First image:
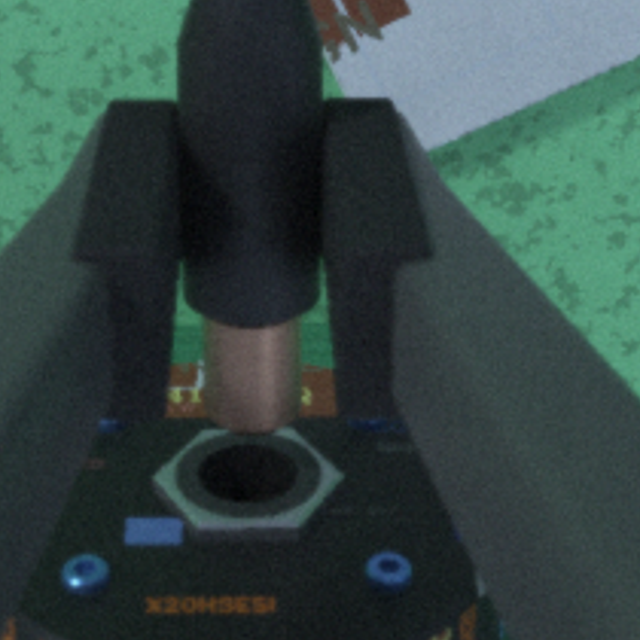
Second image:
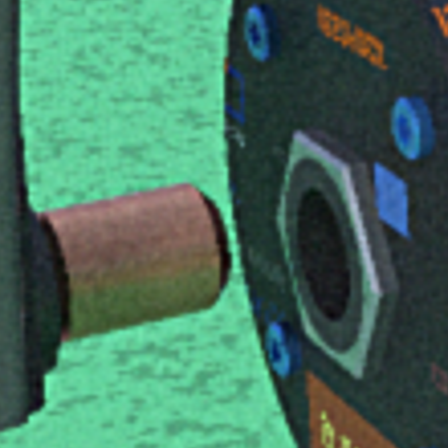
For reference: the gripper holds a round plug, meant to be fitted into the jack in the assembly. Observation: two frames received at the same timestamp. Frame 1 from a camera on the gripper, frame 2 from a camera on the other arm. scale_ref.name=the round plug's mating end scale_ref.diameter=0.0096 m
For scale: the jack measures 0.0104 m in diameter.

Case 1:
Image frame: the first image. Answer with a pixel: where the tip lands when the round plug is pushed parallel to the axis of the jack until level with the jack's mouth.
[253, 488]
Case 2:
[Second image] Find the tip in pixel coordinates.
[215, 242]
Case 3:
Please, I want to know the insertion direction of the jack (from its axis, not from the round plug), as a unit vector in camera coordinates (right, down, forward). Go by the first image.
[0.01, 0.94, 0.33]
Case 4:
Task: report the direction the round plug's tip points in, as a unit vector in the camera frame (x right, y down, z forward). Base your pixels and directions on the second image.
[0.87, -0.13, 0.48]
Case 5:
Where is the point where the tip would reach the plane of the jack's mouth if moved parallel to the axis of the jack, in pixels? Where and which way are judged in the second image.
[318, 219]
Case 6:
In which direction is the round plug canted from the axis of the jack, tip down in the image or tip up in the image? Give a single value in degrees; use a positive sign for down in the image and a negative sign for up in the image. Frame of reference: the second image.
0
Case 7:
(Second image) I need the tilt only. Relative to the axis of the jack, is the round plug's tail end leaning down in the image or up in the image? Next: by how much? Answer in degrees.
0°
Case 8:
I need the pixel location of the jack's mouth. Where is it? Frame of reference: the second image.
[323, 255]
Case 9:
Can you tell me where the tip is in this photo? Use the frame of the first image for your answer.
[252, 417]
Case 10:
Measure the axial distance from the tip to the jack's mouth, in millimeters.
8.3 mm
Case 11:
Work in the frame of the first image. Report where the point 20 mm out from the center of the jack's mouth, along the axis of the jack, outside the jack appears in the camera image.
[246, 299]
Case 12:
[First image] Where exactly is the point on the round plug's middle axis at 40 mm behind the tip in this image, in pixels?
[249, 33]
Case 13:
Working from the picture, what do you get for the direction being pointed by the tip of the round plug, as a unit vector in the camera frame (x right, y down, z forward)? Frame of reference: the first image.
[0.01, 0.94, 0.33]
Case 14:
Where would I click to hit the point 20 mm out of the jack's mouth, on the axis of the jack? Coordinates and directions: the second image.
[67, 312]
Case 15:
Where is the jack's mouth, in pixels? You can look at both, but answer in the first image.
[248, 473]
